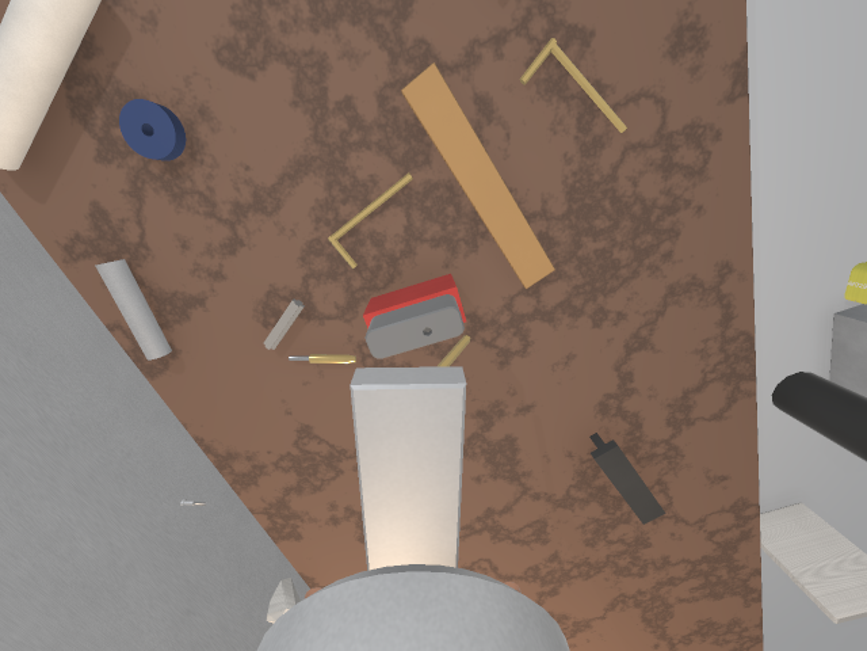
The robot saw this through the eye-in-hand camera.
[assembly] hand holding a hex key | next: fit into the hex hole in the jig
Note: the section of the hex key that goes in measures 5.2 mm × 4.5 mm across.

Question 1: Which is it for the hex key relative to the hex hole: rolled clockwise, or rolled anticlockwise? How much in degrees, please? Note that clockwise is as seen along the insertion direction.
Unclear from this view: probably between 48° clockwise and 6° clockwise. A closer look or another angle would help.
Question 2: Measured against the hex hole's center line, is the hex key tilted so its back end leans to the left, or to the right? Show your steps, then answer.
Tip at (467, 338)
30 mm back along its center line: (445, 363)
If it were straight, that would be at (474, 361)
The difference has a component of 29.3 px to the left
At about 1.88 px/mm, that's 29.3 / 1.88 = 15.6 mm
Its back end leans asin(15.6 / 30) = 31° that way, so its tip points to the right
Answer: left
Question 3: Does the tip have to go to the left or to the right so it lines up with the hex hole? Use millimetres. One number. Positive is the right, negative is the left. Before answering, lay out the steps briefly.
Tip at (467, 338), hex hole at (427, 331)
Gap along the axis ≈ 9.0 mm
Pushed straight in, it lands at (465, 332)
Its miss has a component of 36.6 px to the right
Scale that way ≈ 1.58 px/mm
Offset = 36.6 / 1.58 = 23.2 mm
Answer: -23.2
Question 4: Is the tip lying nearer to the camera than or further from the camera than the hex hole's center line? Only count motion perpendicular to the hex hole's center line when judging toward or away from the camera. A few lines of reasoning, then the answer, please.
Tip at (467, 338), hex hole at (427, 331)
Gap along the axis ≈ 9.0 mm
Pushed straight in, it lands at (465, 332)
Its miss has a component of 8.5 px further from the camera
Scale that way ≈ 1.46 px/mm
Offset = 8.5 / 1.46 = 5.8 mm
Answer: further
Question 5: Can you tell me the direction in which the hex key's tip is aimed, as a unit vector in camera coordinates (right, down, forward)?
[0.48, -0.42, 0.77]
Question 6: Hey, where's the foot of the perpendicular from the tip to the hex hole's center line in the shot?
(427, 337)
